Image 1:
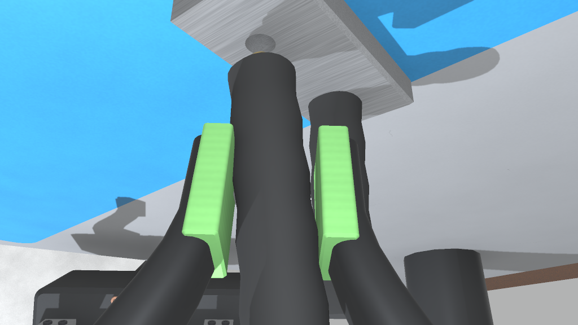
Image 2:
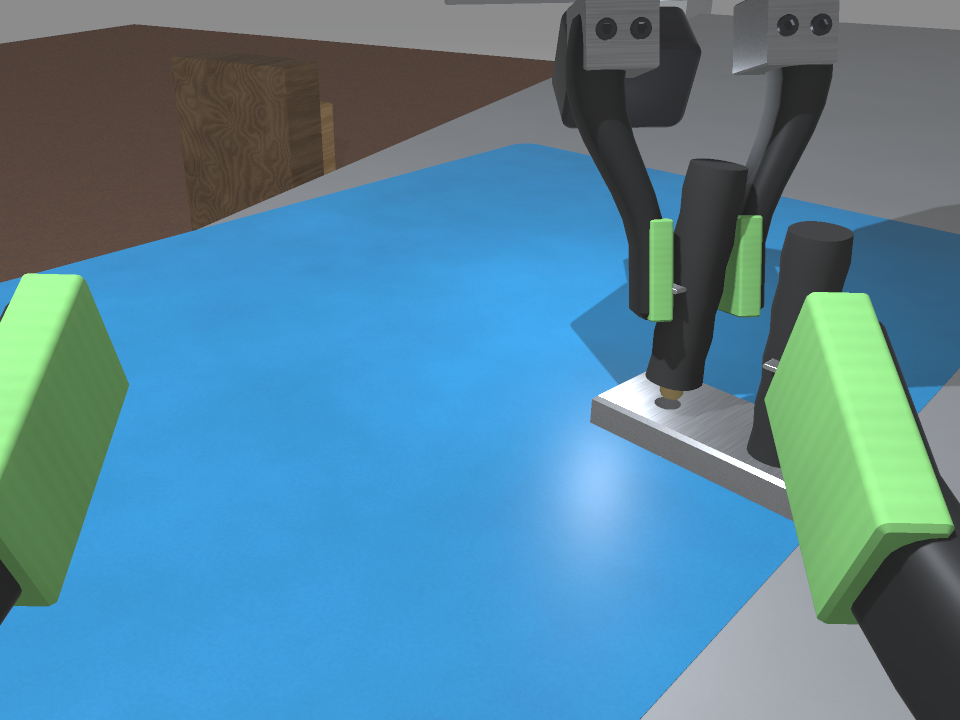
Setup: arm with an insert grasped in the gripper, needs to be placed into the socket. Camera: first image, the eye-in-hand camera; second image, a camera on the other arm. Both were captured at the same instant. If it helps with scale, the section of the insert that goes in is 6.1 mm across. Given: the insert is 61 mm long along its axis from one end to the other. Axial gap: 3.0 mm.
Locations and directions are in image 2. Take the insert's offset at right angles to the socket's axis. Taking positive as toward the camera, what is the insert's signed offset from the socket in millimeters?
+1 mm
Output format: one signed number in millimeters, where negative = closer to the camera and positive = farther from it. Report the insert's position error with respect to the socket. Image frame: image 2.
-1
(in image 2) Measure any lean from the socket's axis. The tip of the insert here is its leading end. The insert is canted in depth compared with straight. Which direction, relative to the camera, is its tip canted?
Toward the camera
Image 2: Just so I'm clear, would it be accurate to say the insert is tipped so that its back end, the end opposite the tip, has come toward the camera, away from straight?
No
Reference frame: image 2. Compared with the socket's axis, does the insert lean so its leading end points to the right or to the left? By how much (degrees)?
left, 4.2°
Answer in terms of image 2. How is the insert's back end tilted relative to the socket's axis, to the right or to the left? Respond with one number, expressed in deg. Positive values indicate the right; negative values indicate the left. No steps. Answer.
+4.2
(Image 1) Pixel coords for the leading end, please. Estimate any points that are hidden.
(260,58)
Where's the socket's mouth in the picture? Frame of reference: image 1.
(260,44)
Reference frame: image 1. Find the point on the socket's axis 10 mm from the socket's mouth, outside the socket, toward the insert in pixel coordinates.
(259,80)
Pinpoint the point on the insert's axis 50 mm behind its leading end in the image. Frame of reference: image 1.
(281,279)
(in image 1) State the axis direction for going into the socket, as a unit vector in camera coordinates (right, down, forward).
[0.00, -0.91, 0.42]
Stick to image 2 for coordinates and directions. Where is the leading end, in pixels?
(670,395)
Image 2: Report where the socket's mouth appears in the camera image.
(667,403)
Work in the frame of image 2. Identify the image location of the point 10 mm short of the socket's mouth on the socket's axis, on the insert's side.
(671,369)
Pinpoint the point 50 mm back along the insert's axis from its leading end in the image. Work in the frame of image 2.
(709,210)
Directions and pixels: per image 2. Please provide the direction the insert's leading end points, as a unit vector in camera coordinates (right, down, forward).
[-0.11, 0.92, 0.39]
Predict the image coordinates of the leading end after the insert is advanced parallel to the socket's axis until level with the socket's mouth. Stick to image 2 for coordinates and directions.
(669,405)
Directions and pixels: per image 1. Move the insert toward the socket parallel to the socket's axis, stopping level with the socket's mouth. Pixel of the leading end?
(260,48)
